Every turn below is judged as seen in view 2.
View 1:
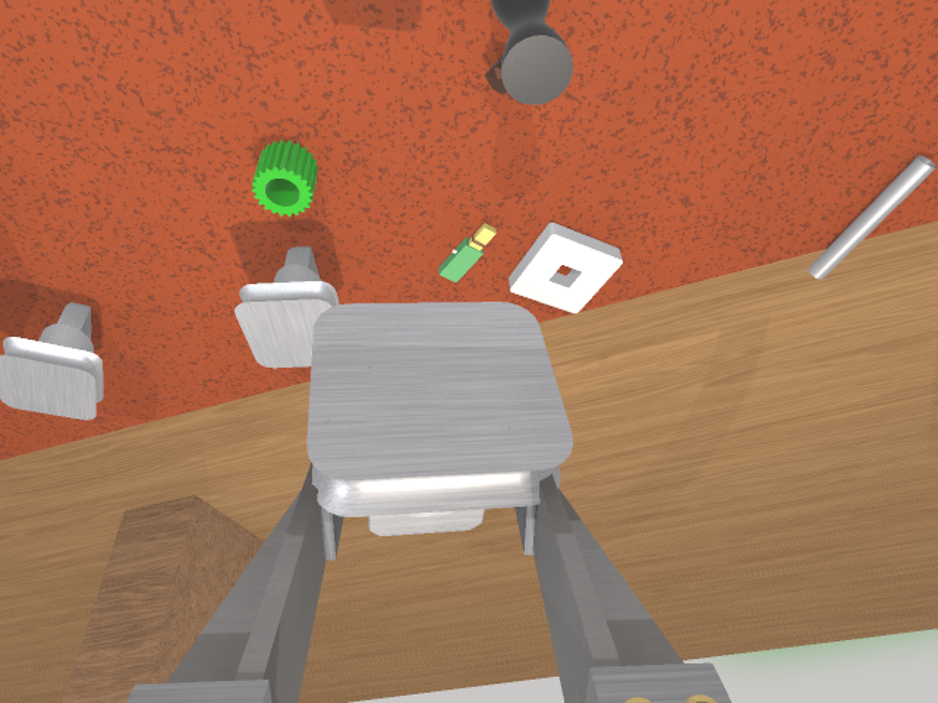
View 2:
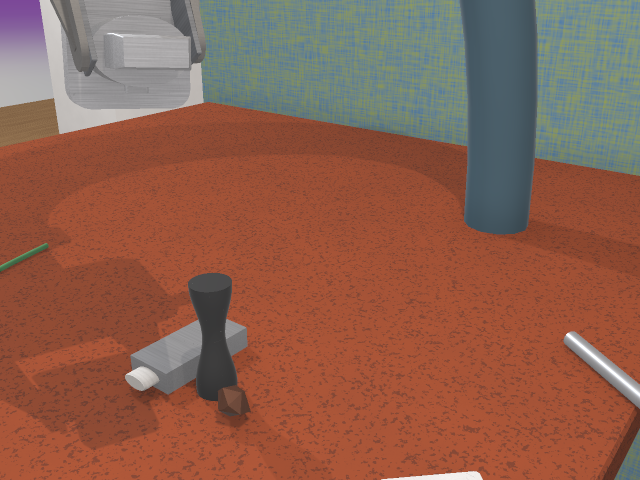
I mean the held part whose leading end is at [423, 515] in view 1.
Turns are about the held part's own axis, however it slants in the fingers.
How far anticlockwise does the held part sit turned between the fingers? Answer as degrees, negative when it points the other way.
-5
